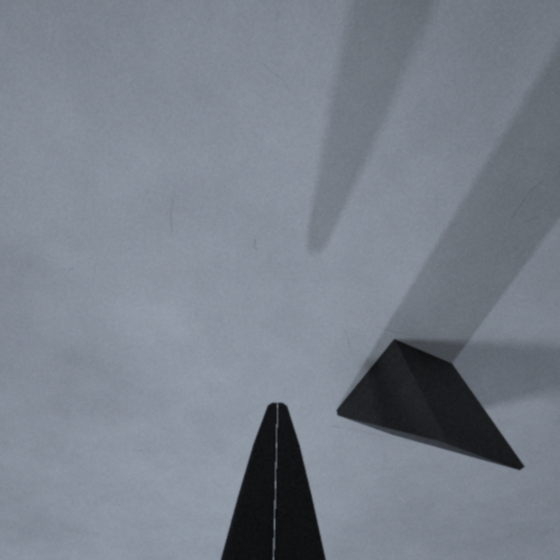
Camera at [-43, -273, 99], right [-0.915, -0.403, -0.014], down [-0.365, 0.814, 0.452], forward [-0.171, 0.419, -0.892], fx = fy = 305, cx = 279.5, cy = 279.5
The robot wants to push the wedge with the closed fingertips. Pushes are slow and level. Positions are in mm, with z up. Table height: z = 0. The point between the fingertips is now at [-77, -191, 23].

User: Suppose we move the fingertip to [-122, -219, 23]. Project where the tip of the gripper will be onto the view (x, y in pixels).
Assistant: [431, 394]

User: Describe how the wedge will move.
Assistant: It slides, and turns clockwise by about 30° (seen from above).

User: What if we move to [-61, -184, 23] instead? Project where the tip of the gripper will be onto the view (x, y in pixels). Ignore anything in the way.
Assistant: [229, 406]

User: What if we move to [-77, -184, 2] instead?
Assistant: [271, 376]

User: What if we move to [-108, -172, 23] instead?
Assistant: [330, 461]
